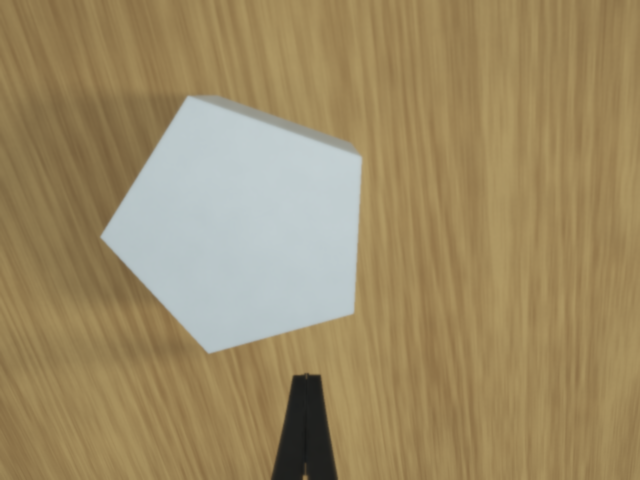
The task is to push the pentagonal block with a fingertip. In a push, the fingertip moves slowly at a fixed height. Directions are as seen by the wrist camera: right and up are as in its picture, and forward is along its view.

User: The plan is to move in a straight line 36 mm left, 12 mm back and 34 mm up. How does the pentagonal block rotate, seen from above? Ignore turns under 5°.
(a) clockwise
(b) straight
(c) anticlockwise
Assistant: a
